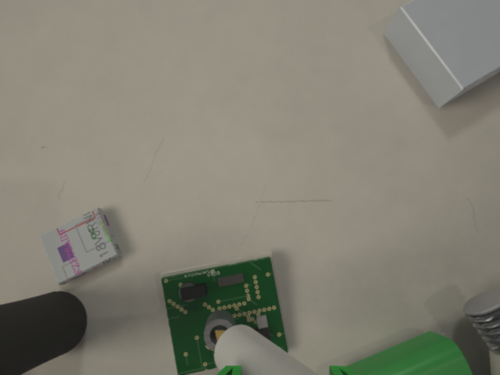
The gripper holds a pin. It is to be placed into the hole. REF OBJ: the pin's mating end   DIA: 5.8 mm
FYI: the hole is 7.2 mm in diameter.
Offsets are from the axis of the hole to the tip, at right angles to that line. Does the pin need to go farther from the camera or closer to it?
Farther from the camera, by 6.9 mm.
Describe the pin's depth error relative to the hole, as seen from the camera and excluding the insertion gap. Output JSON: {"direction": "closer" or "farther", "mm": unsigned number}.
{"direction": "closer", "mm": 6.9}
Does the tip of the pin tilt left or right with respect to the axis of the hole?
Left
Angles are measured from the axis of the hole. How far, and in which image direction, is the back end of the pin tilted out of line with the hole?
23° to the right
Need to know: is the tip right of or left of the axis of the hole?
Left
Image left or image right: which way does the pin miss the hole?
Image left
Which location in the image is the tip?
(216, 331)
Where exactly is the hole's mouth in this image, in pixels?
(219, 335)
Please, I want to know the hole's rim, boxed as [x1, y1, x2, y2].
[209, 325, 229, 345]
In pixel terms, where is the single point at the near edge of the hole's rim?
(220, 325)
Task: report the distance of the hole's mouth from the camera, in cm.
13.9 cm
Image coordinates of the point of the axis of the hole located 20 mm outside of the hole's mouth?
(217, 358)
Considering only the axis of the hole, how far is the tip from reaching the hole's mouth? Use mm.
16.1 mm
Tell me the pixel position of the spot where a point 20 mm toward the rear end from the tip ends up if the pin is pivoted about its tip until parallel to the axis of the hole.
(213, 358)
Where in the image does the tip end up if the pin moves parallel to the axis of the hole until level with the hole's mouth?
(218, 315)
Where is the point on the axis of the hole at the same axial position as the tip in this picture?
(218, 353)
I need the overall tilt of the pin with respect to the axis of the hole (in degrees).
23
